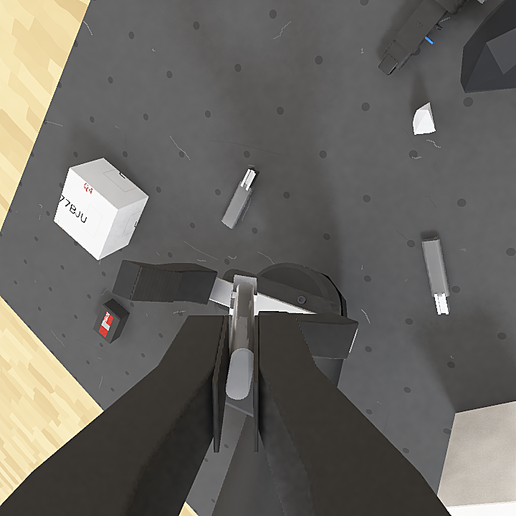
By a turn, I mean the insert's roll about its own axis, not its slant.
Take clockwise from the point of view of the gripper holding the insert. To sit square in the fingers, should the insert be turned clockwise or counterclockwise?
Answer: counterclockwise
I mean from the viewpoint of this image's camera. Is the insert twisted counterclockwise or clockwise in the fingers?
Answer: clockwise
